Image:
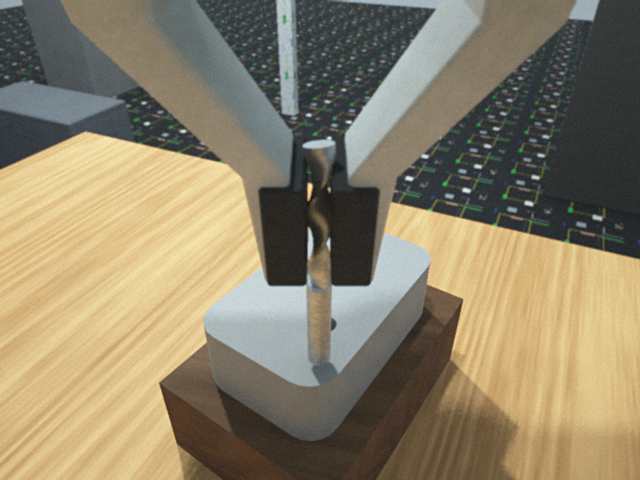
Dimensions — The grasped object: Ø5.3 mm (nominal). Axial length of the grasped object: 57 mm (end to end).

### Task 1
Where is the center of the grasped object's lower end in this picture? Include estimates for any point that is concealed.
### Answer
(319, 357)
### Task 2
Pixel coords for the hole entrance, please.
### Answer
(325, 324)
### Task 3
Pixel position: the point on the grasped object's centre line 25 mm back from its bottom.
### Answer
(319, 283)
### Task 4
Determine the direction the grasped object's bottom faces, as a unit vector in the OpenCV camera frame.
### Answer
[0.00, 0.76, 0.65]
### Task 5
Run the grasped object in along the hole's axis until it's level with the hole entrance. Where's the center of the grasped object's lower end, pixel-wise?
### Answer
(319, 361)
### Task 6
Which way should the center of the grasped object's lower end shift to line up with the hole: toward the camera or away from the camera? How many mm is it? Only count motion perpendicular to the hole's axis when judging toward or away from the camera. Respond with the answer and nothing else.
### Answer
12.6 mm away
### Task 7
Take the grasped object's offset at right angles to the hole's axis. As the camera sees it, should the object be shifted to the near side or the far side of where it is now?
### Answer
the far side
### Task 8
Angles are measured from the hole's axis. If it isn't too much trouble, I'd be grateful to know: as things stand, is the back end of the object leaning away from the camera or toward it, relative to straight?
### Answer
Toward
